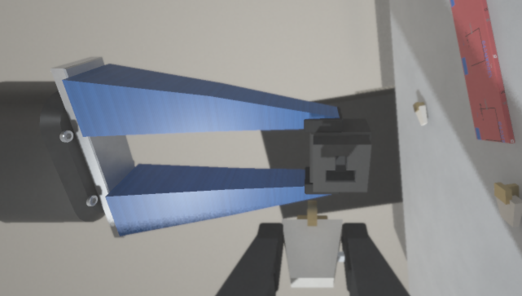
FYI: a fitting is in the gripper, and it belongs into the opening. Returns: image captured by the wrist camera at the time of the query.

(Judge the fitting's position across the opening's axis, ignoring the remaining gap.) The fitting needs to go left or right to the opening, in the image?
Right

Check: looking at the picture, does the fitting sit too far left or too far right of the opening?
Too far left

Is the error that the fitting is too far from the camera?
Yes

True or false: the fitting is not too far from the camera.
False

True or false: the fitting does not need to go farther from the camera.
True
